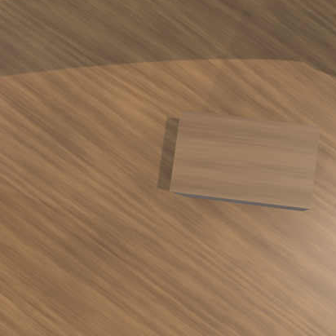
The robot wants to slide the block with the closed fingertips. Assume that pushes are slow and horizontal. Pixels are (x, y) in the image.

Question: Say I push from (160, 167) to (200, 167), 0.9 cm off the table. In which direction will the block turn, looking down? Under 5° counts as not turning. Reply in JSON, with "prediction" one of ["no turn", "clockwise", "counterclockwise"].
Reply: {"prediction": "no turn"}
